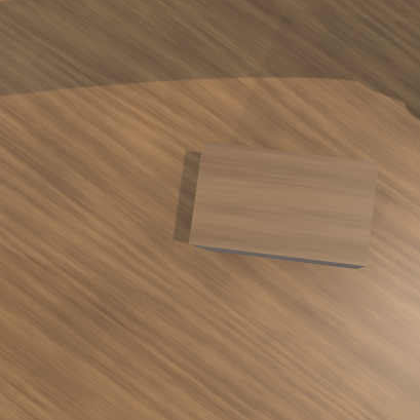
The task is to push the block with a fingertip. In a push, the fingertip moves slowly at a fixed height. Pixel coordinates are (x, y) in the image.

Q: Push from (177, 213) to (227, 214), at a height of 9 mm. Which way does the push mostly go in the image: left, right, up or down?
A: right

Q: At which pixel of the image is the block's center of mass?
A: (286, 210)

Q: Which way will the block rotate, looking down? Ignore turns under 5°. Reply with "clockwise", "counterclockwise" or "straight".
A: straight
